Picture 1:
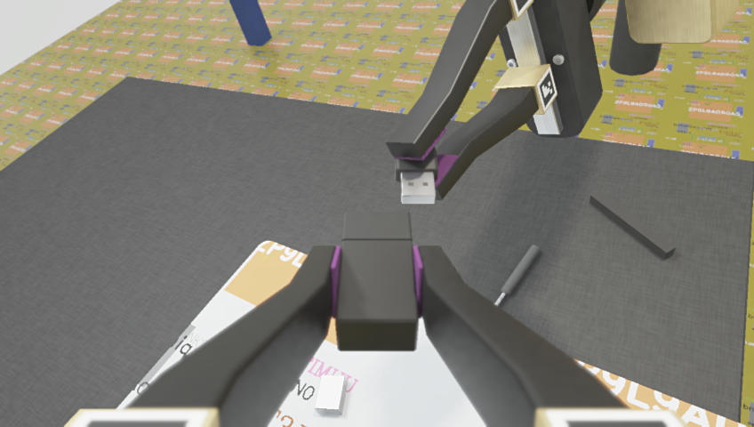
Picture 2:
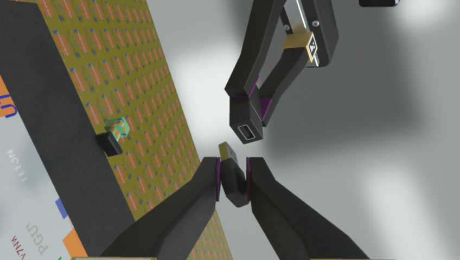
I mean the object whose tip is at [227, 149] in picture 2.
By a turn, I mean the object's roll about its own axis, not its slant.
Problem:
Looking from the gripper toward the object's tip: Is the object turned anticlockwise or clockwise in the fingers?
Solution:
anticlockwise

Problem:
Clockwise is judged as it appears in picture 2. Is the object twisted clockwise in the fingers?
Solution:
no

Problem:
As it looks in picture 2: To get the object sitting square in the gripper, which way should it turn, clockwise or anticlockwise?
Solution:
clockwise

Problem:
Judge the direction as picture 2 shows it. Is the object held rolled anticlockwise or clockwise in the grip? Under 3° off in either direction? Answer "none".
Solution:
anticlockwise

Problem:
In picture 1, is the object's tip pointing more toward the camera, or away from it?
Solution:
toward
